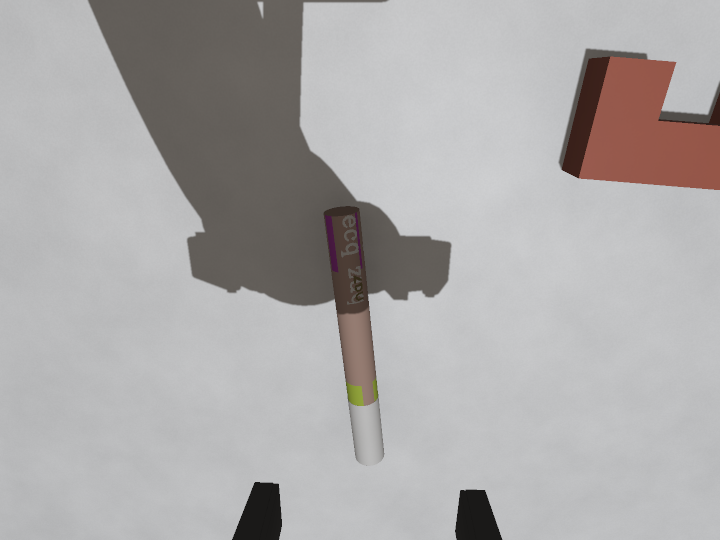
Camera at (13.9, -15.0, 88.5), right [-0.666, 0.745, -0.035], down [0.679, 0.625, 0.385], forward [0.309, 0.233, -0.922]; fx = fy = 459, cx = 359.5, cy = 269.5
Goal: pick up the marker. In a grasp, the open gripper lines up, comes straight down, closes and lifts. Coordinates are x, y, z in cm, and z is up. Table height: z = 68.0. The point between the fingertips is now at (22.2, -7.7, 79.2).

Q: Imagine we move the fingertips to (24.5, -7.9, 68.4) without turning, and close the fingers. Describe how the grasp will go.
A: It's held firmly, and lifts cleanly.

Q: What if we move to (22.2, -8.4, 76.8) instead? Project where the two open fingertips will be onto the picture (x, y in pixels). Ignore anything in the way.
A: (277, 428) and (429, 432)

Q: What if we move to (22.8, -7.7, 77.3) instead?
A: (280, 462) and (432, 467)

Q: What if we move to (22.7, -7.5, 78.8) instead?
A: (278, 504) and (446, 511)

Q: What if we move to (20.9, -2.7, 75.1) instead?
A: (426, 459) and (557, 463)
